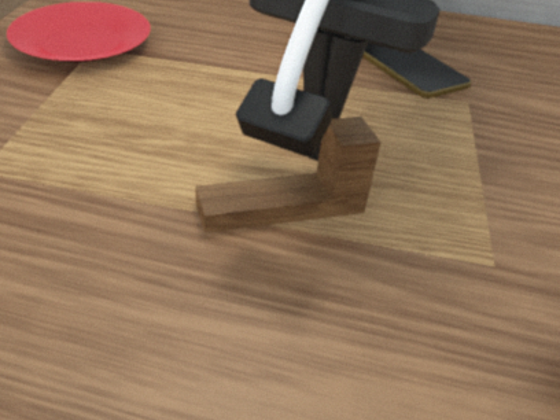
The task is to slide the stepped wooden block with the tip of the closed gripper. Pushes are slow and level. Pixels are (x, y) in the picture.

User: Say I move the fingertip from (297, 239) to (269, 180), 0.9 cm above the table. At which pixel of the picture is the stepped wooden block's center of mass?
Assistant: (306, 183)

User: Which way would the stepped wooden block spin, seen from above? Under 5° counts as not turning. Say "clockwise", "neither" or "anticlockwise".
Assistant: clockwise
